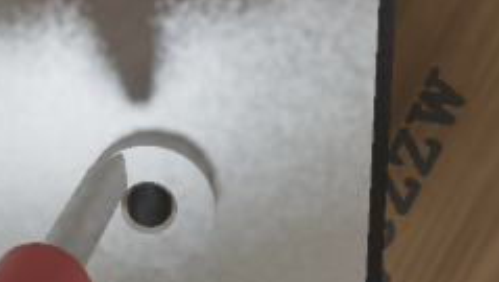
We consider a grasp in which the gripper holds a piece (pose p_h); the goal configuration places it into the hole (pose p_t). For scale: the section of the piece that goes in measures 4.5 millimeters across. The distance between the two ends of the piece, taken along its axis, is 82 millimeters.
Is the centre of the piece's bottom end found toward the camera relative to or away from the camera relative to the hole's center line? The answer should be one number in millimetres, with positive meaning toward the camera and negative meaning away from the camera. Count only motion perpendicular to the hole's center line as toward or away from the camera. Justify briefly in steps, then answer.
Tip at (121, 155), hole at (148, 208)
Gap along the axis ≈ 7.1 mm
Pushed straight in, it lands at (126, 132)
Its miss has a component of 69.7 px toward the camera
Scale that way ≈ 8.17 px/mm
Offset = 69.7 / 8.17 = 8.5 mm
Final answer: 8.5

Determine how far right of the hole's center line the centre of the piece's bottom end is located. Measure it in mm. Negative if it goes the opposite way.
-4.2

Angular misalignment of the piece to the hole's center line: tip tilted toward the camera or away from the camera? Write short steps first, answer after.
Tip at (121, 155)
20 mm back along its center line: (73, 237)
If it were straight, that would be at (101, 235)
The difference has a component of 9.1 px away from the camera
At about 9.79 px/mm, that's 9.1 / 9.79 = 0.9 mm
Its rear end leans asin(0.9 / 20) = 3° that way, so its tip points toward the camera
Final answer: Toward
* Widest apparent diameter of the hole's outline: 47 px
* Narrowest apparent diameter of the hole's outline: 43 px
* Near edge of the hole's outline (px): (153, 186)
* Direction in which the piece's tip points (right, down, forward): [0.25, -0.24, 0.94]
